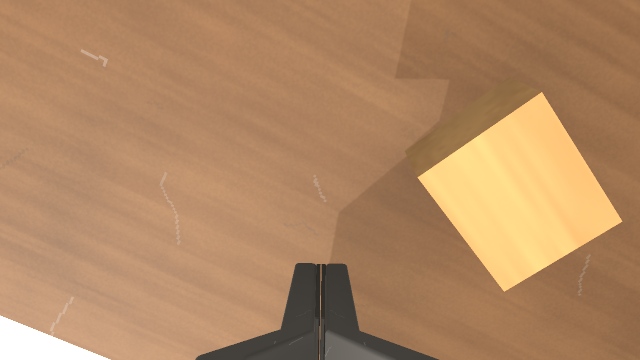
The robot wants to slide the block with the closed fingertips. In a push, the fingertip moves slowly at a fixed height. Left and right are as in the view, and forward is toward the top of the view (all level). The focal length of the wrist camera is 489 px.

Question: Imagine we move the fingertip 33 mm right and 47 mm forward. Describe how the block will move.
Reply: It slides, and turns clockwise by about 40° (seen from above).

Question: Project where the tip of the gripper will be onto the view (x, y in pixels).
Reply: (461, 127)

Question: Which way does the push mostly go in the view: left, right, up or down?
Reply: up

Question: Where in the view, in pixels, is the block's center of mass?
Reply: (506, 184)

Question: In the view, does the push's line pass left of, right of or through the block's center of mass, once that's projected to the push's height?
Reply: Left of it

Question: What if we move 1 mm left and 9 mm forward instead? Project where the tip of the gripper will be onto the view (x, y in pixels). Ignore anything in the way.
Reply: (315, 271)

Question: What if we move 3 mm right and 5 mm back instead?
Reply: (332, 313)
